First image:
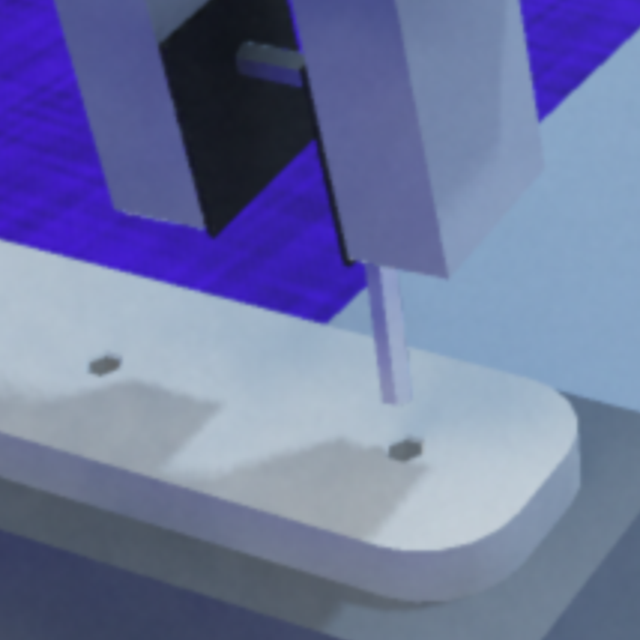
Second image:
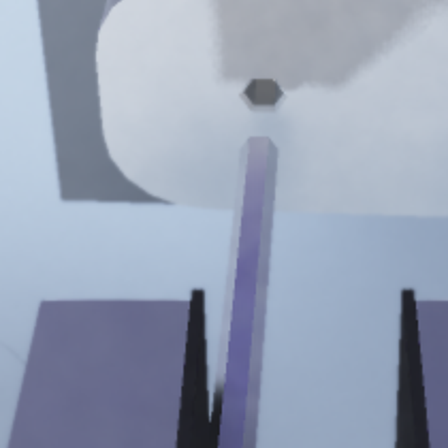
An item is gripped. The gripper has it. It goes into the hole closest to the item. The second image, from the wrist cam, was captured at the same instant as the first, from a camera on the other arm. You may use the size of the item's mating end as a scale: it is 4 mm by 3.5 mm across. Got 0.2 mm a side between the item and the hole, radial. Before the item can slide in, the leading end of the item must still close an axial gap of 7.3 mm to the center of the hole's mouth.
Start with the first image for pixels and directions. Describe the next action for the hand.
It's lined up and straight, so guide it straight in.
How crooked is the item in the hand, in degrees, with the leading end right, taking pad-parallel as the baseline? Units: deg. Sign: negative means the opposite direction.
-2
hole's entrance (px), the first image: (404, 448)
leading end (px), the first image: (397, 397)
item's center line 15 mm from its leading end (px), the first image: (384, 289)
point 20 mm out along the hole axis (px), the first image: (386, 307)
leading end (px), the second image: (259, 147)
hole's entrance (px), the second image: (263, 95)
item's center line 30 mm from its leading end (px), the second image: (234, 424)
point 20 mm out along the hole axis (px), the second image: (249, 248)
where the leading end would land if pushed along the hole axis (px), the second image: (264, 95)
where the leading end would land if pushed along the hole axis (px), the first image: (403, 447)
